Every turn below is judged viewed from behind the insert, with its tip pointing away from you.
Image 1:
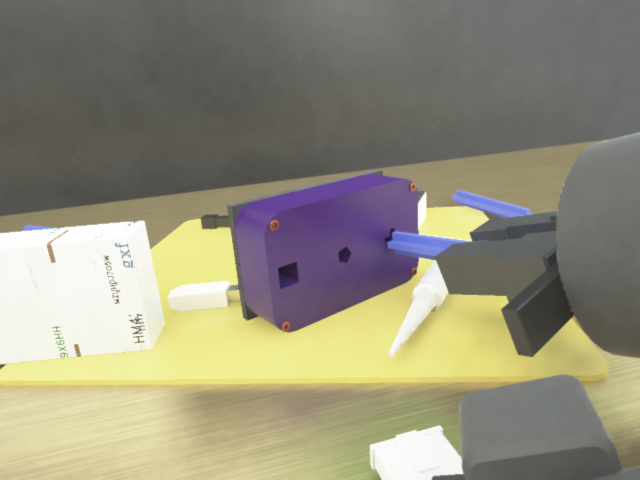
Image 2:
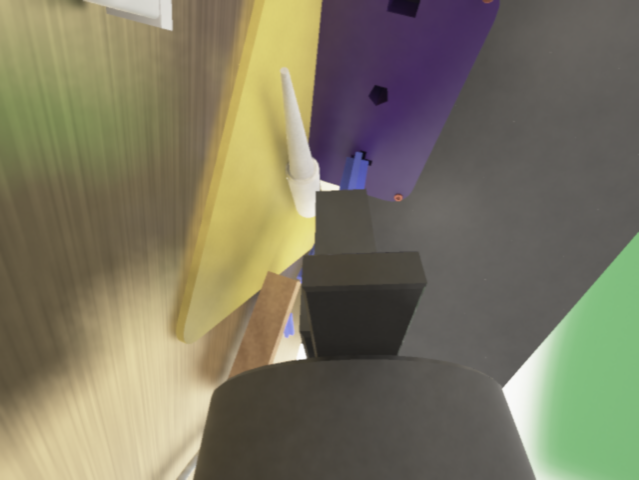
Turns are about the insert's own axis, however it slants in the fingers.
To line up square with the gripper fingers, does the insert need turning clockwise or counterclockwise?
counterclockwise
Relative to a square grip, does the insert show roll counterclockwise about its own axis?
no
